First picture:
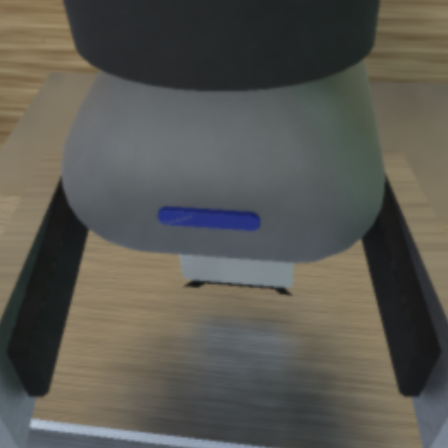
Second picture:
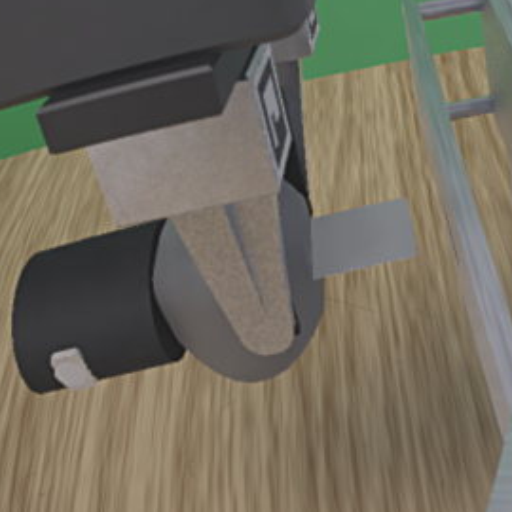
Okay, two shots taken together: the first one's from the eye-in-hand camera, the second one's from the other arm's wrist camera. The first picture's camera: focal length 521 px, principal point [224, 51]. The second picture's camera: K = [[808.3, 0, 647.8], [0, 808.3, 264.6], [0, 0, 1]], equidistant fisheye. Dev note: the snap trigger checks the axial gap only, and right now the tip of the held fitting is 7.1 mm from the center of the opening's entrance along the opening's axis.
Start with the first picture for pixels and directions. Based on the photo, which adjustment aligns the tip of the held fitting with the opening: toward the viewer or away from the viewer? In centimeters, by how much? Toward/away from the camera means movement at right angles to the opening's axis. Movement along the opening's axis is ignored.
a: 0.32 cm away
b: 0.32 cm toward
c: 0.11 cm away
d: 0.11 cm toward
a
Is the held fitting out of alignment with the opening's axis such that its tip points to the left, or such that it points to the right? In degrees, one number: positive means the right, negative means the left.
0
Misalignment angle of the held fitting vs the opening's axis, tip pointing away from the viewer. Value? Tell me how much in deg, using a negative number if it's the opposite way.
0
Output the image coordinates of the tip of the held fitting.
[238, 277]
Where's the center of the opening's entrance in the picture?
[238, 283]
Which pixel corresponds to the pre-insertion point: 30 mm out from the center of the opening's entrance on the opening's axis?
[229, 170]
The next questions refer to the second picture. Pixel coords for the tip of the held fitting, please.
[412, 229]
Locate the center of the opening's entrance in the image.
[451, 236]
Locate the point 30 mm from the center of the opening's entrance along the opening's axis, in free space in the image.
[302, 270]
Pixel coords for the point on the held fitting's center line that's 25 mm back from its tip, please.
[288, 258]
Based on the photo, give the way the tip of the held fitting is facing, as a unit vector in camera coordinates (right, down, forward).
[0.94, -0.22, 0.26]
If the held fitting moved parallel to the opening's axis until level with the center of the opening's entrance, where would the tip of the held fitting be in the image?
[448, 221]
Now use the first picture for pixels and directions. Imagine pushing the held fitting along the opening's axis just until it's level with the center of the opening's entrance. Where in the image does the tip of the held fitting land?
[239, 300]
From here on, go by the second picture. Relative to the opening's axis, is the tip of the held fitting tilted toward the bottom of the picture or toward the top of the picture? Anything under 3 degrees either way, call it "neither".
neither
